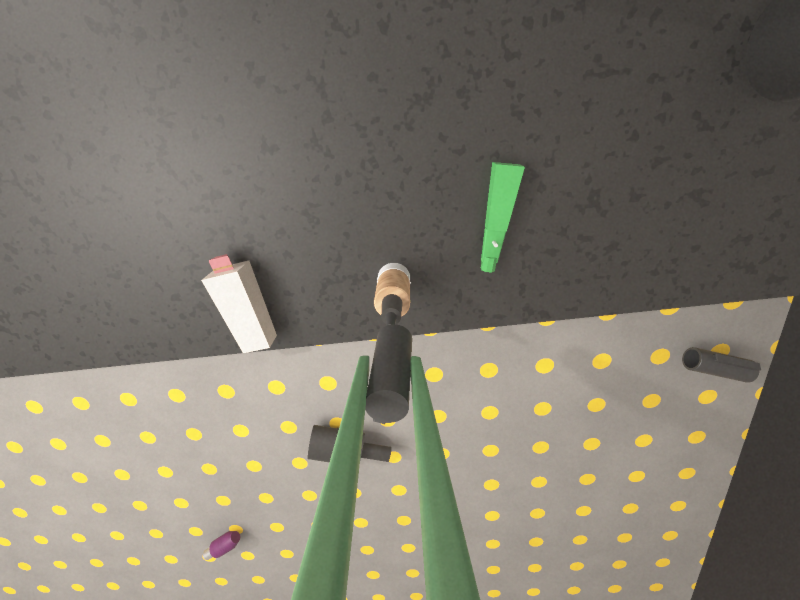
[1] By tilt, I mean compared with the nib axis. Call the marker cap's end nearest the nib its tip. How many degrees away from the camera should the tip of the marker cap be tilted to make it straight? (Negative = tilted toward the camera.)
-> 4.1°
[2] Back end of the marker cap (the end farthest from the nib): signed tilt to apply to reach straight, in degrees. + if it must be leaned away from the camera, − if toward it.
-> -4.1°
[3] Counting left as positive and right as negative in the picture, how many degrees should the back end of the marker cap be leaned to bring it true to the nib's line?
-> -2.2°
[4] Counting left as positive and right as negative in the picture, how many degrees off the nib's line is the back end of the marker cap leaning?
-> 2.2°
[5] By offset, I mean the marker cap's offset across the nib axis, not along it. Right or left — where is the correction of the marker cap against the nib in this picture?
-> Left
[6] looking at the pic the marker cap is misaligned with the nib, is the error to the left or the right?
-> to the right
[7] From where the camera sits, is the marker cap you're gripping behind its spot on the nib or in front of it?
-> In front
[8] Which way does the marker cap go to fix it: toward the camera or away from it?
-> Away from the camera, 4.6 mm.
